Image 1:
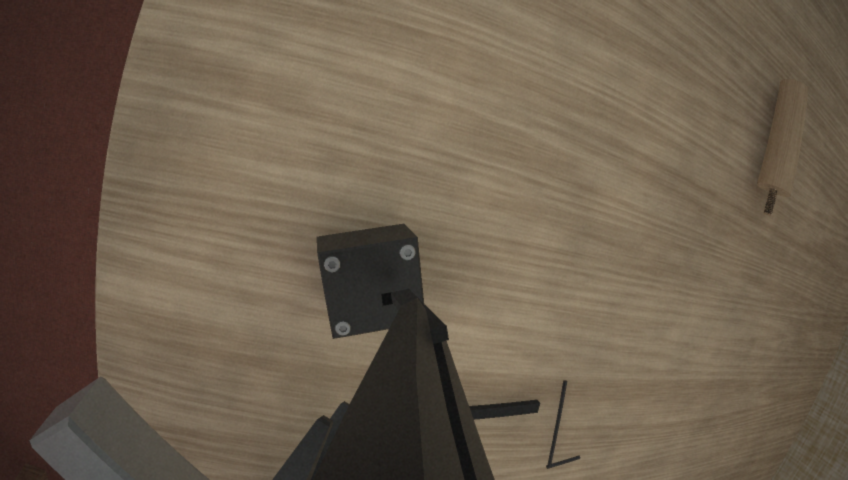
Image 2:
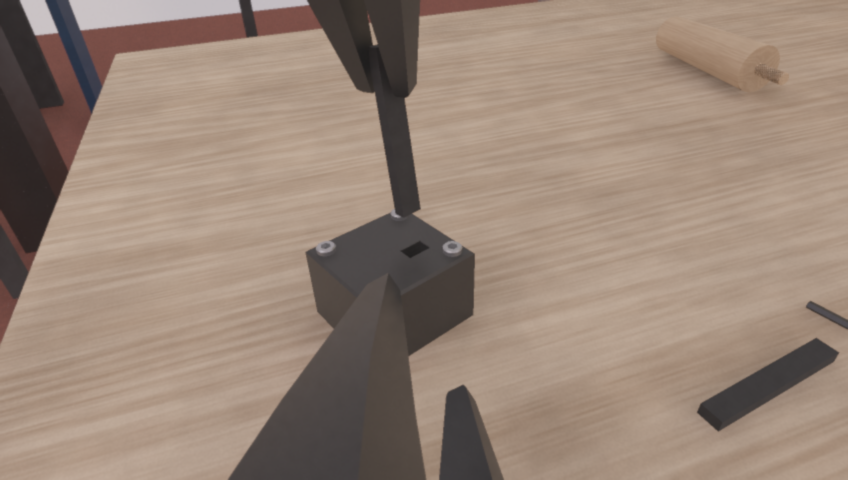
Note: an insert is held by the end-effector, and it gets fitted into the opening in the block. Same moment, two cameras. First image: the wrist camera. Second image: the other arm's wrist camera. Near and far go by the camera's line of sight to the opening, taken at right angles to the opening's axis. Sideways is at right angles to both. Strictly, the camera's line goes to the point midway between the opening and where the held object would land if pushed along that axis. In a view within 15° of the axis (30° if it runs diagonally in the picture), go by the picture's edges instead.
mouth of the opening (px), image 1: (392, 298)
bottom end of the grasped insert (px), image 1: (400, 295)
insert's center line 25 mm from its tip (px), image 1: (413, 310)
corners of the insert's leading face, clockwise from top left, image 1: (390, 292), (408, 288), (410, 299), (392, 303)
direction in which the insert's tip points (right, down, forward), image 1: [-0.23, -0.09, 0.97]
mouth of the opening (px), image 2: (414, 248)
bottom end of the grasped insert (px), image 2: (408, 211)
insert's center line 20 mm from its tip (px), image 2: (399, 157)
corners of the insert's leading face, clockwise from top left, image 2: (395, 214), (412, 206), (420, 209), (403, 217)
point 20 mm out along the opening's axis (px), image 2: (412, 199)
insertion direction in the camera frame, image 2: [0.03, 0.81, 0.58]
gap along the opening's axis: 12 mm
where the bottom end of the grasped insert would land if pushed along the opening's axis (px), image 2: (409, 239)
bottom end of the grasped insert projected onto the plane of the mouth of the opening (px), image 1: (395, 286)
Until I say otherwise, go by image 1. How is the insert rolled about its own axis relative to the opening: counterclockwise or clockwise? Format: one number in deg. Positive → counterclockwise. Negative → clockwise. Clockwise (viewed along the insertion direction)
2
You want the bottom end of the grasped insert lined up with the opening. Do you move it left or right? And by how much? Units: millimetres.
4 mm left
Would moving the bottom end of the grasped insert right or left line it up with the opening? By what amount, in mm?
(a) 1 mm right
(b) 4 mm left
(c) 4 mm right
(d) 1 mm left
b
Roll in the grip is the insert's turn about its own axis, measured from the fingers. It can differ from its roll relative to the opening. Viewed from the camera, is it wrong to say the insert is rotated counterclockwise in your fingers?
Yes
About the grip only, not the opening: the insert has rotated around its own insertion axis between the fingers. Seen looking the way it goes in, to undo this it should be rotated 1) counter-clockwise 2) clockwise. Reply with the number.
1
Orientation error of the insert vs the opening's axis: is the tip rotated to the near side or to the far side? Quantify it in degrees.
8° to the far side
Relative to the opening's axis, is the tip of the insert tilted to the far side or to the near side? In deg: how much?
8° to the far side
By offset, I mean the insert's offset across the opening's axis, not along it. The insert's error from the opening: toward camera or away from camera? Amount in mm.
Toward camera, 4 mm.
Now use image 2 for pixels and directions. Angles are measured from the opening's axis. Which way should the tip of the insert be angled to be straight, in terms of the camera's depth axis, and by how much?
Away from the camera, 7°
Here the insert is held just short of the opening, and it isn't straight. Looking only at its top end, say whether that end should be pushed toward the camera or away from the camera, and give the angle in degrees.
Toward the camera, 7°
